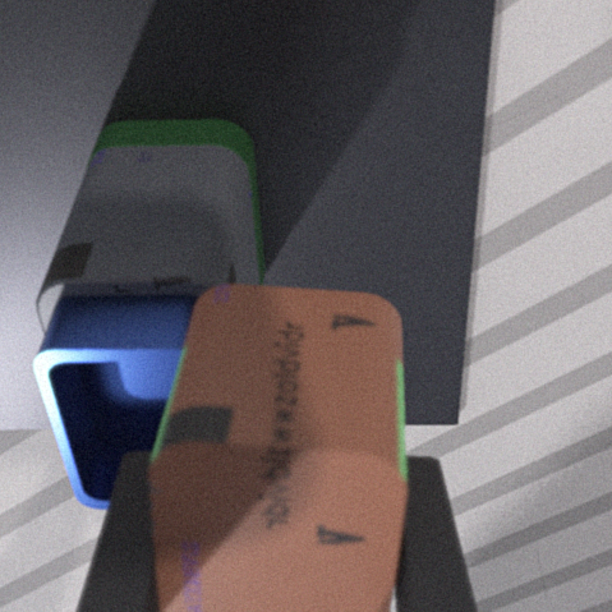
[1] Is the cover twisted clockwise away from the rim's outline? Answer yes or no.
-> Yes

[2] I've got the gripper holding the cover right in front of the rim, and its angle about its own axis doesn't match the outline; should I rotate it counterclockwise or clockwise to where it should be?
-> Rotate it 4° counterclockwise.

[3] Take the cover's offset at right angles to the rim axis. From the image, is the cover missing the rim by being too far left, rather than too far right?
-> No

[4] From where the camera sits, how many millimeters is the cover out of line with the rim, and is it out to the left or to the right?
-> 24 mm, to the right

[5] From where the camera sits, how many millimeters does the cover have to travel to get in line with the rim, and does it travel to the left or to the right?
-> 24 mm, to the left

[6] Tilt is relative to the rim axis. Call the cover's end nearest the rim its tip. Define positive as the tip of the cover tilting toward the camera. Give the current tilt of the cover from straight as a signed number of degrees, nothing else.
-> -5

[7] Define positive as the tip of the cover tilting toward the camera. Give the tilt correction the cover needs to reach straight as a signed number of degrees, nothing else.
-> 5

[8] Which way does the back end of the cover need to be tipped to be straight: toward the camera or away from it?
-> The back end needs to be tipped away from the camera.

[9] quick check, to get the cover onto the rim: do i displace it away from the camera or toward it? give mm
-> away from the camera, 16 mm

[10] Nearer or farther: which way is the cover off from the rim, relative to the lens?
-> Nearer

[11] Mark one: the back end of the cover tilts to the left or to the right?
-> left
